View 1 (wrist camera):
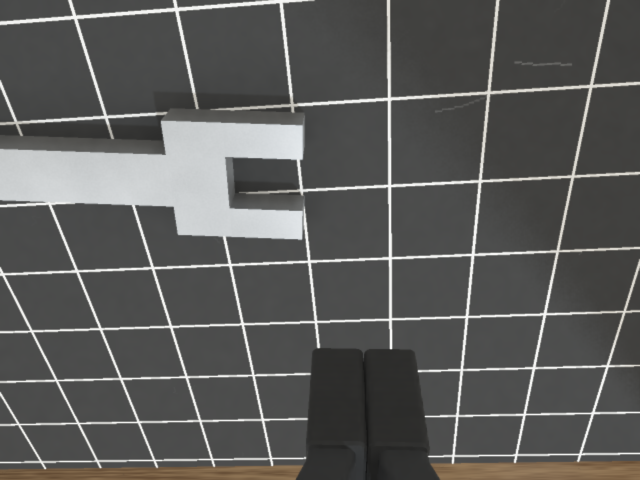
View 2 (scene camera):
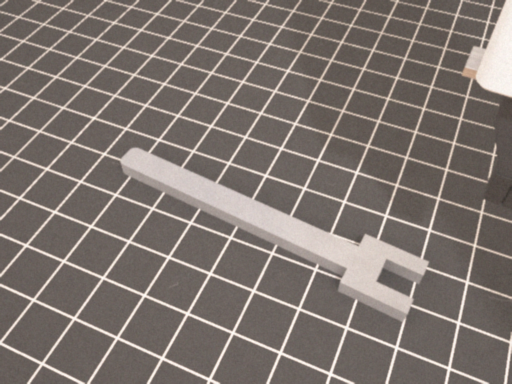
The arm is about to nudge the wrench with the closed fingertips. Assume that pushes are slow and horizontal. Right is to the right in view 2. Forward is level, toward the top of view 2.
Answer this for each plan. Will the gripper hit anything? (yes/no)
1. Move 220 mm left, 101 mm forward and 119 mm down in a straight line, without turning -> yes
